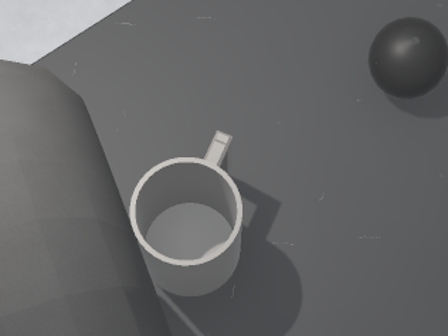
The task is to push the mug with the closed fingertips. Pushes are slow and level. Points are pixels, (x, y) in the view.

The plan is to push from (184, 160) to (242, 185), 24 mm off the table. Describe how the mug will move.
It slides, and turns clockwise by about 35° (seen from above).
